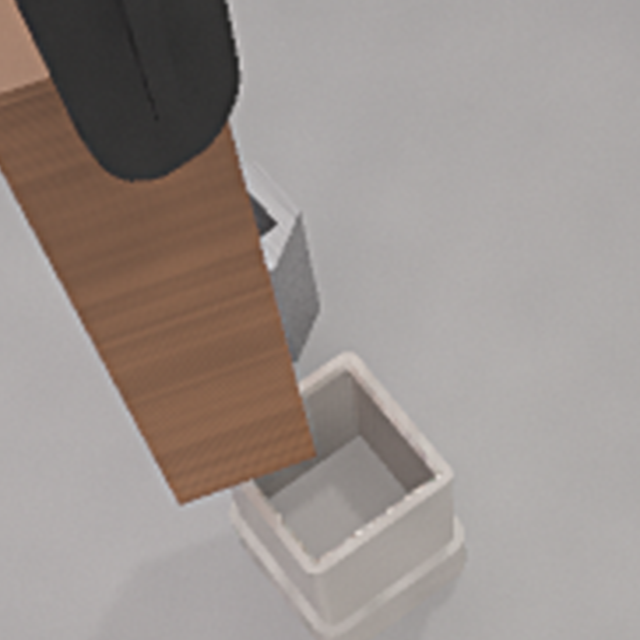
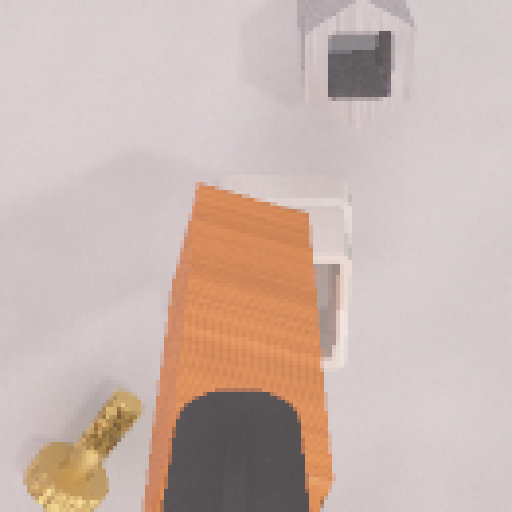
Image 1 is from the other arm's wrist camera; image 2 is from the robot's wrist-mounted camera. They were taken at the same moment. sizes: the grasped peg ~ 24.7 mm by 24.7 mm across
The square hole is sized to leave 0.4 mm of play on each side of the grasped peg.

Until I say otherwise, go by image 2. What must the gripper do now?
Turn the grasped peg 16 degrees anticlockwise, as seen from its rear end. Move the grasped peg 10.0 mm to the right and 17.2 mm away from the viewer. Then guide it straight in.
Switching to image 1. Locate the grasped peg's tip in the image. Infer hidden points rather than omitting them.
(225, 421)
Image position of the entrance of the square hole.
(331, 461)
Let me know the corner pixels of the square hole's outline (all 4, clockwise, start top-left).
(227, 448), (347, 366), (436, 473), (315, 559)
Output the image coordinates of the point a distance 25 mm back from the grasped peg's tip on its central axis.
(195, 345)
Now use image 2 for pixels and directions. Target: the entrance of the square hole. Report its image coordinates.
(282, 314)
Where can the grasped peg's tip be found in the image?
(238, 247)
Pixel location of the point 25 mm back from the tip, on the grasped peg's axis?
(237, 301)
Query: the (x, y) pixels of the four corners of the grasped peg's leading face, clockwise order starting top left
(201, 185), (303, 214), (273, 304), (176, 279)
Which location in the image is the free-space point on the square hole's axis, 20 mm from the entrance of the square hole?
(284, 359)
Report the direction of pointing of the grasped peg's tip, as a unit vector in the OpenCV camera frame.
[0.00, -0.65, 0.76]
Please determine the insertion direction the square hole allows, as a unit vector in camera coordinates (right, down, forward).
[0.00, -0.65, 0.76]
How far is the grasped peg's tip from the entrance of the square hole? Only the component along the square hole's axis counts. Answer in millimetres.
0.2 mm
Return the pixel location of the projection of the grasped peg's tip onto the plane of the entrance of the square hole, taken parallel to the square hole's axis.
(238, 247)
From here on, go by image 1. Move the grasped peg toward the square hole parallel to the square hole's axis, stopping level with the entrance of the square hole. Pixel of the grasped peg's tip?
(225, 421)
